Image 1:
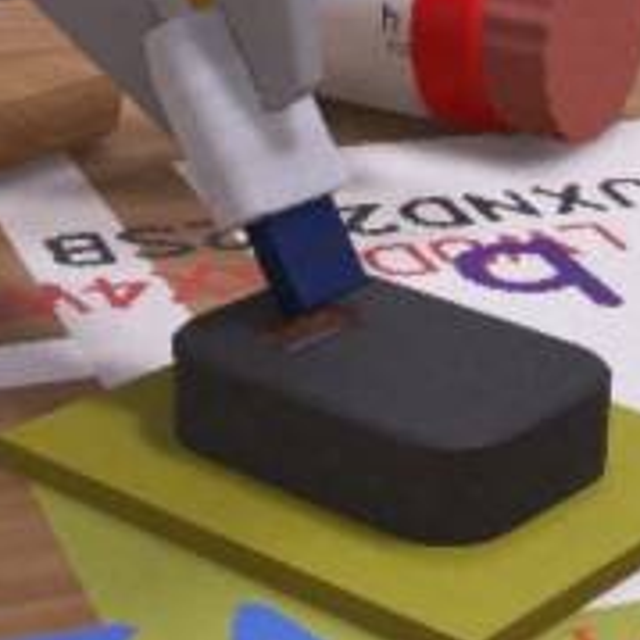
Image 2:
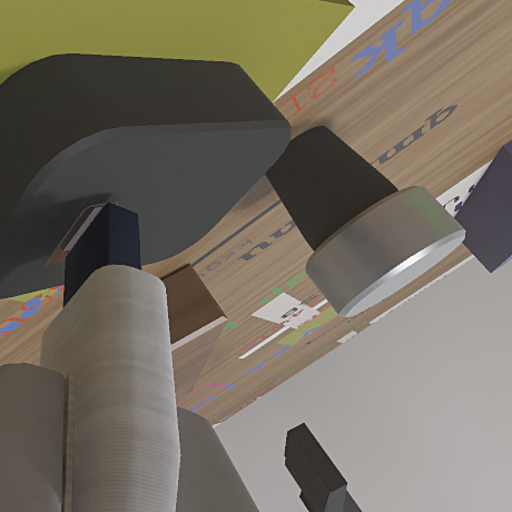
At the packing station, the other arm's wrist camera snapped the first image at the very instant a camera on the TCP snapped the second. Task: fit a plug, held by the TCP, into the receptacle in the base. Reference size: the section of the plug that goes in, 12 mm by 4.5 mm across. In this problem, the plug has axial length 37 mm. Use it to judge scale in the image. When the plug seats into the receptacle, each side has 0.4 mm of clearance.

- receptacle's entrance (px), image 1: [309, 330]
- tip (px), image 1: [327, 301]
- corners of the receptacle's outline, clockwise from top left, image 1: [256, 340], [328, 309], [361, 321], [289, 352]
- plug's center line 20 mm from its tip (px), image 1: [259, 149]
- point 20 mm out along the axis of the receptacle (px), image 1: [311, 173]
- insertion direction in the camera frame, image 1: [-0.06, 0.92, 0.39]
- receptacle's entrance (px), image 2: [79, 235]
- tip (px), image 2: [100, 235]
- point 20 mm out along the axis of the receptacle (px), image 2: [159, 365]
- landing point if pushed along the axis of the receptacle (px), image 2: [90, 219]
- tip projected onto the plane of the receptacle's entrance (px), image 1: [327, 322]
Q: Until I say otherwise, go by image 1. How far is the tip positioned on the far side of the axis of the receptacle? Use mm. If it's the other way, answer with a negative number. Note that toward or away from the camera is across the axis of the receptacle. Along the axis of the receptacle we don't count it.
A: 2.7
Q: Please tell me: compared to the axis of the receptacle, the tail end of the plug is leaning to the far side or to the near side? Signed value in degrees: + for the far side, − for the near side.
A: 24
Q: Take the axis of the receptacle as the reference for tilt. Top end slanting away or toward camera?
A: away
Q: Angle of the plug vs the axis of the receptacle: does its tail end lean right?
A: no
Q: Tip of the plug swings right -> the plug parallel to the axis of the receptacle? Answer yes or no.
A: no
